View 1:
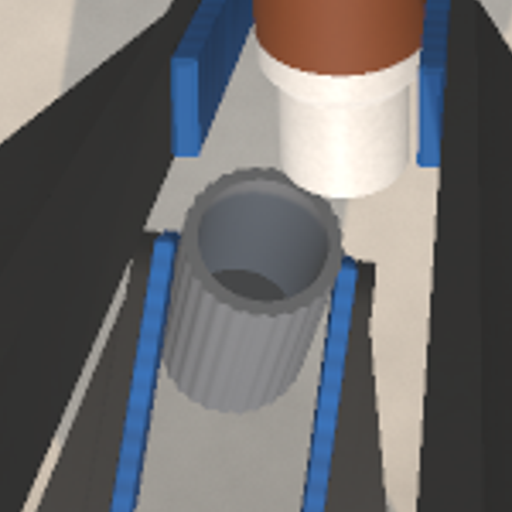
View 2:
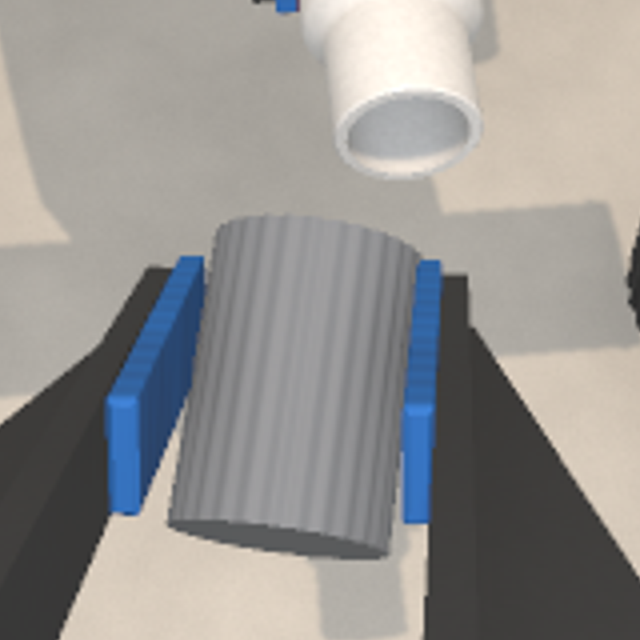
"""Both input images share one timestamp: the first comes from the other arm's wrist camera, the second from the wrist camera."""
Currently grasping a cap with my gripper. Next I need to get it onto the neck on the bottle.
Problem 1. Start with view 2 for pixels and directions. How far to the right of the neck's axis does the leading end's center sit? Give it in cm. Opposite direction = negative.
-1.0

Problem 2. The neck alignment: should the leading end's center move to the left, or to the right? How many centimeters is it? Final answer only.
right, 1.0 cm

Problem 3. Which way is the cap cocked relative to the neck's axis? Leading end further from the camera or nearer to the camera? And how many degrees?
nearer, 17°
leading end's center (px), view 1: (264, 238)
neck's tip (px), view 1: (344, 155)
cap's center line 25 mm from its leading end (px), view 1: (233, 337)
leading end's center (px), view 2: (319, 248)
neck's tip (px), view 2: (408, 136)
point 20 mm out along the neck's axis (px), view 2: (434, 315)
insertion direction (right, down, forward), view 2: [-0.09, -0.75, 0.66]
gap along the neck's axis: 1.2 cm
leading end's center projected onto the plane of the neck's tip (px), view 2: (309, 143)
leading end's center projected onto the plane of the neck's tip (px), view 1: (259, 155)
